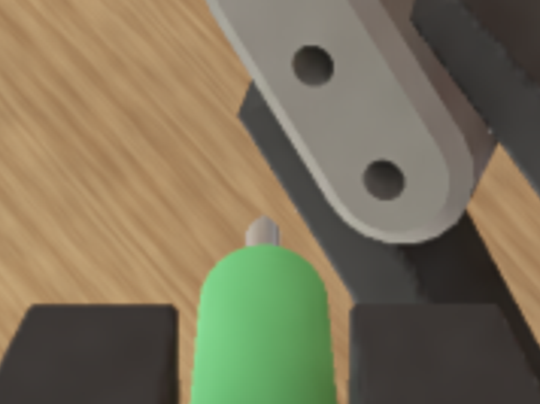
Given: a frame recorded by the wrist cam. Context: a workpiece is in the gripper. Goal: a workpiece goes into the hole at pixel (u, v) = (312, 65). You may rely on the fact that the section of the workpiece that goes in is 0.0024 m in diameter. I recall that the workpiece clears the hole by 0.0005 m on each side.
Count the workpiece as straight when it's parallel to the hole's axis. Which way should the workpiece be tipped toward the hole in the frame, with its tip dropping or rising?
rising
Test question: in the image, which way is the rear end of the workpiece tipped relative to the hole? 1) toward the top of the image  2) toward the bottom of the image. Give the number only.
1
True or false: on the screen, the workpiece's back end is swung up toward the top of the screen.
True
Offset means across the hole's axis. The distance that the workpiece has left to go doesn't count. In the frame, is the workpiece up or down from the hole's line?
It's down from the line in the frame.
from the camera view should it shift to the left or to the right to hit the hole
to the right
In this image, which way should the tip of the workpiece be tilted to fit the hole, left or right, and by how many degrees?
Right, 18 degrees
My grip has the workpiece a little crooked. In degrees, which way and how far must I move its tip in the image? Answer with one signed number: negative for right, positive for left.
-18°
